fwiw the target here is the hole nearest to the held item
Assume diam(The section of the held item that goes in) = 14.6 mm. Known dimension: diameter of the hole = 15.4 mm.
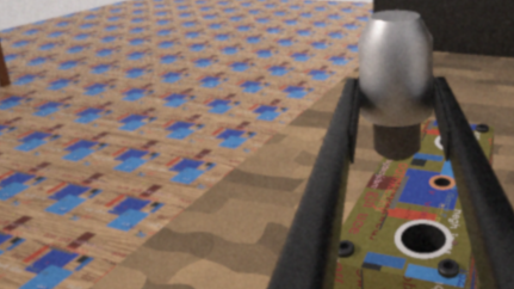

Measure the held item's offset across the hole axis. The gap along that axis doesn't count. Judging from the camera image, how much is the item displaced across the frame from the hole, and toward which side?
8.1 mm toward the left
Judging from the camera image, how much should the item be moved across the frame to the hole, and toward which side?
8.1 mm toward the right
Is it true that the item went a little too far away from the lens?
No
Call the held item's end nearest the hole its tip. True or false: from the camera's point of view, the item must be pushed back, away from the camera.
True
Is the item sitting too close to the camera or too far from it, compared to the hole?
Too close
